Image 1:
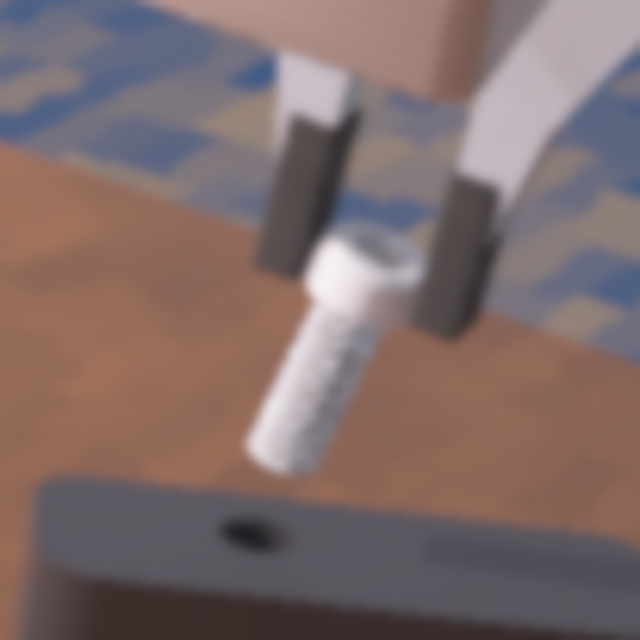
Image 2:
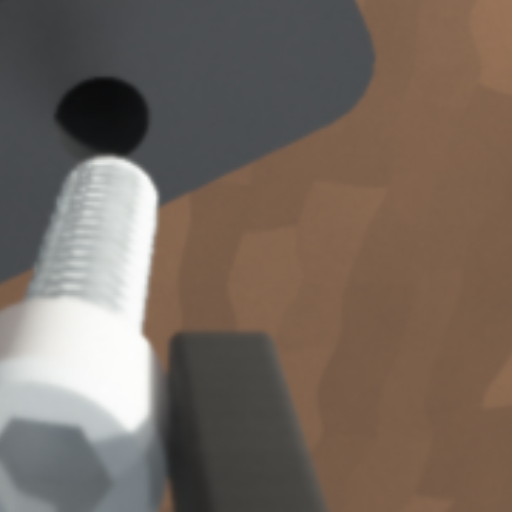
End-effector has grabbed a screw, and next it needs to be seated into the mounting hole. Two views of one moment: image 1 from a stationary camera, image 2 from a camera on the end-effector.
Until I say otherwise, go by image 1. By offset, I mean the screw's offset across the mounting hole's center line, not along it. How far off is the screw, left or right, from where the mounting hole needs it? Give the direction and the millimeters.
1.5 mm right
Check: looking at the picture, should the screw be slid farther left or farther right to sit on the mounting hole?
Farther left
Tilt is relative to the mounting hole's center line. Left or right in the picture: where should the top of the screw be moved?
Left
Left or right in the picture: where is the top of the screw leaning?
Right
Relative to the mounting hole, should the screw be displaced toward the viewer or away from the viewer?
Toward the viewer
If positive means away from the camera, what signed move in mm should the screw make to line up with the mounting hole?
-2.3 mm
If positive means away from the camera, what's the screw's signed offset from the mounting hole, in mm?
+2.3 mm
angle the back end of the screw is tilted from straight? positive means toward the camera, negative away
+8°
